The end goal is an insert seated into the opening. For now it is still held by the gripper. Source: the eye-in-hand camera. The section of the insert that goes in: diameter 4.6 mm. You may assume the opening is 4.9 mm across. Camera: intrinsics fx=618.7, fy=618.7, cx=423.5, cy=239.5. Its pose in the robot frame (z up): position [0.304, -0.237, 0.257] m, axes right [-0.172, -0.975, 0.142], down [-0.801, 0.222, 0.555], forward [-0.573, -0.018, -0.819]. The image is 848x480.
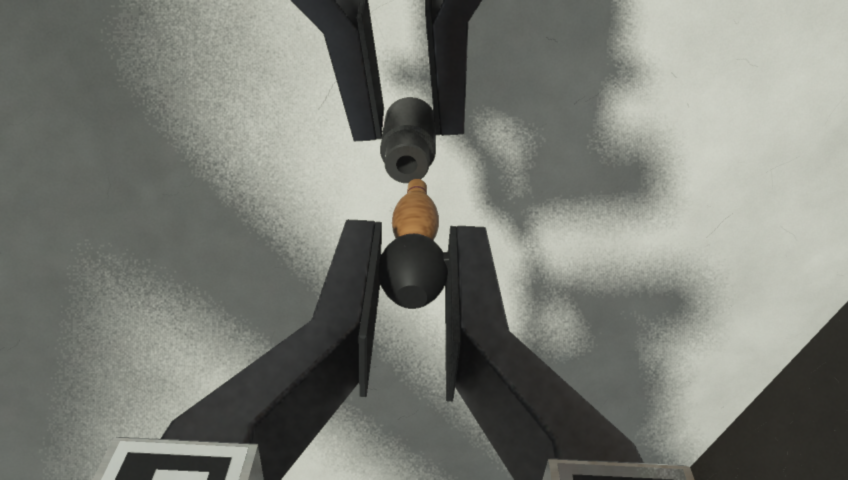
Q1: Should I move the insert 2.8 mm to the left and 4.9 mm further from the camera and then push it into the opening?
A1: Not yet. That move goes the wrong way. Move the insert 2.8 mm to the left and 4.9 mm nearer to the camera. Then guide it straight in.

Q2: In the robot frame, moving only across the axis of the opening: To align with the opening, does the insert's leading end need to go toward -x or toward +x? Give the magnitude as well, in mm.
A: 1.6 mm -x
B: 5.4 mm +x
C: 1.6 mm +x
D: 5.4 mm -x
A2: B

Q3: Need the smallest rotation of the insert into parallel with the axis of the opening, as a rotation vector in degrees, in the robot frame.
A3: [0, 0, 0]

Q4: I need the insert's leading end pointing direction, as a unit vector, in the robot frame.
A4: [0.00, -0.16, -0.99]

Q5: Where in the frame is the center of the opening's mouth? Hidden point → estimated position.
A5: (406, 164)

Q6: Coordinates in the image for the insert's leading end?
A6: (417, 187)

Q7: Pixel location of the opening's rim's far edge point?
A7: (406, 174)

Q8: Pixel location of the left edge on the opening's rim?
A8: (396, 164)

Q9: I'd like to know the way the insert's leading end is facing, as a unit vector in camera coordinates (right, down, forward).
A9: [0.02, -0.58, 0.81]

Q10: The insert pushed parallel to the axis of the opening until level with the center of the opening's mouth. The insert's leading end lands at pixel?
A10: (417, 184)
